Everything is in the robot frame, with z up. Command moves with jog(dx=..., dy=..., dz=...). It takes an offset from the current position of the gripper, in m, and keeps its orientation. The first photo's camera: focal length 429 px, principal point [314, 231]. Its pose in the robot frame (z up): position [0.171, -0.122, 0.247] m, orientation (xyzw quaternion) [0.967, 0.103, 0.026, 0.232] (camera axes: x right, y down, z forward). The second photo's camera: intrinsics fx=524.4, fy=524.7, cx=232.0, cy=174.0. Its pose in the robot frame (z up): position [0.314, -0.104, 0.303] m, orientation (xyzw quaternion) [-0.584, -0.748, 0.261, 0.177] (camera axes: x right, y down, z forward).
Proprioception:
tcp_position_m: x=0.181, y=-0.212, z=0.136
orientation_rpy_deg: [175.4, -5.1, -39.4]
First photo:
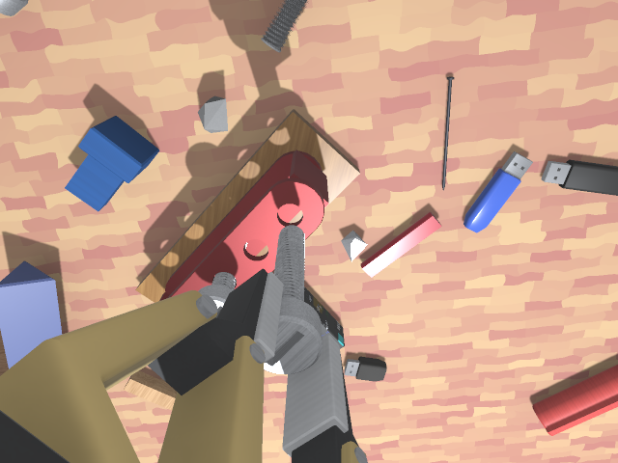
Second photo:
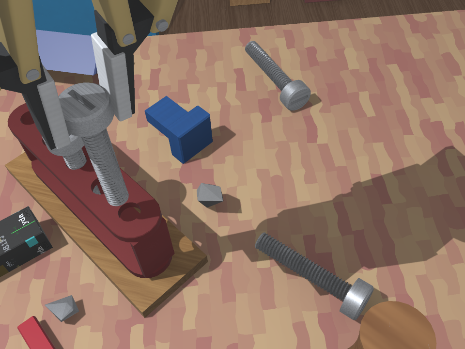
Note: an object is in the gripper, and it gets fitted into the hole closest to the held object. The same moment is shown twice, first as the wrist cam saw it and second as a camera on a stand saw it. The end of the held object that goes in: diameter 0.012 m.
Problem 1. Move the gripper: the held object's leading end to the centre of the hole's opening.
jog(dx=-0.002, dy=0.002, dz=-0.017)

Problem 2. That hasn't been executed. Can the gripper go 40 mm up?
jog(dx=0.000, dy=0.000, dz=0.040)
